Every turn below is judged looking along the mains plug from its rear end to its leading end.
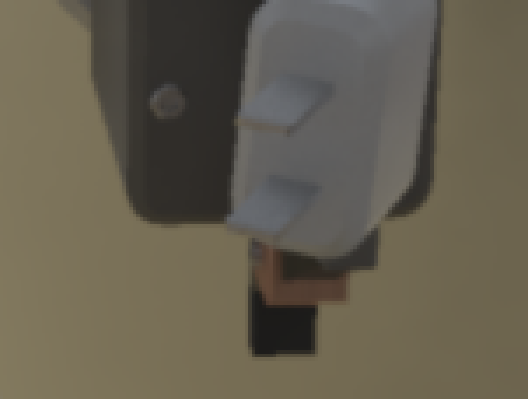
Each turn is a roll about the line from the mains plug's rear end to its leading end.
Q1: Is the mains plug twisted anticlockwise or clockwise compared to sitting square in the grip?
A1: anticlockwise

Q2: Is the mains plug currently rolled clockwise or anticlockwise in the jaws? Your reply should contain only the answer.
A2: anticlockwise
